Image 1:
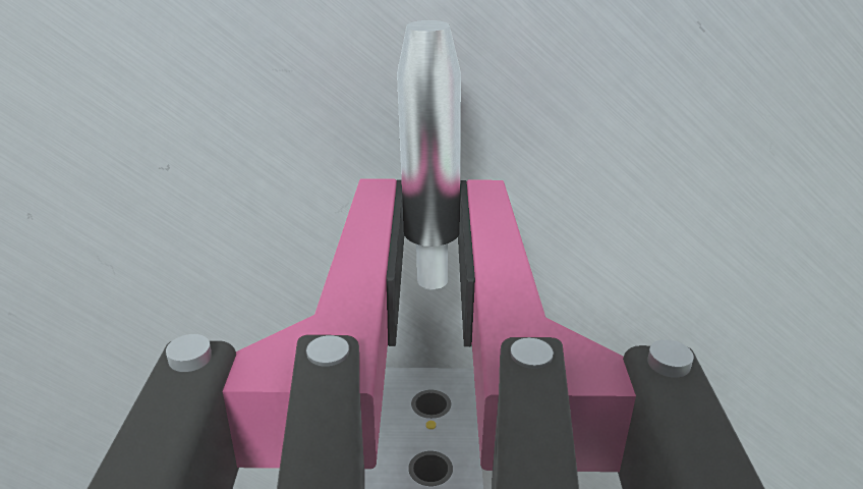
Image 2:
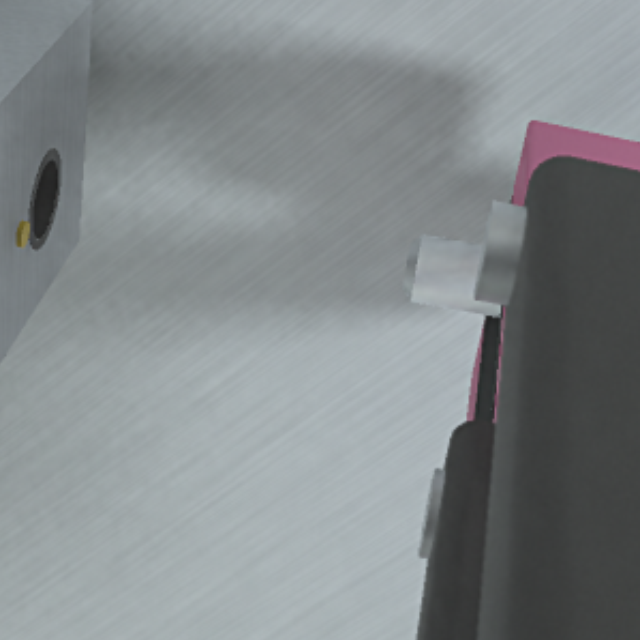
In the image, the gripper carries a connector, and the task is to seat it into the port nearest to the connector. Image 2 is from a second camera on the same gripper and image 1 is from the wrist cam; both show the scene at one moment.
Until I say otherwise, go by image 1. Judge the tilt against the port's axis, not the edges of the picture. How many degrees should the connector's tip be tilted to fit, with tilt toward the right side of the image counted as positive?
-2°
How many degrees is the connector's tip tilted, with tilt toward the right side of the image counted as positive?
2°
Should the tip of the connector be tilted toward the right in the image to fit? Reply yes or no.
no
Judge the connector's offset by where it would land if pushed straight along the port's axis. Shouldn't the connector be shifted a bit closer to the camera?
Yes
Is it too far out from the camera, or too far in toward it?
Too far out from the camera, 0.8 mm.
